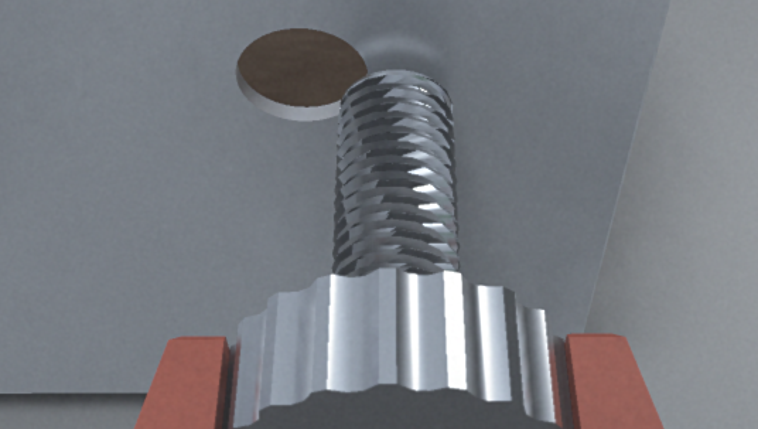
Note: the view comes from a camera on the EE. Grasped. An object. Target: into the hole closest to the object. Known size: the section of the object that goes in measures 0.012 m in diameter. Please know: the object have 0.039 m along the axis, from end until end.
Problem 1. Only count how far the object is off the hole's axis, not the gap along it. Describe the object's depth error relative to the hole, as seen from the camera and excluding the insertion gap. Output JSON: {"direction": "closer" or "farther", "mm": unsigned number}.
{"direction": "farther", "mm": 2}
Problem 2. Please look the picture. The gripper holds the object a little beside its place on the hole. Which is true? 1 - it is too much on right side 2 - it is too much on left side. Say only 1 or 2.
1
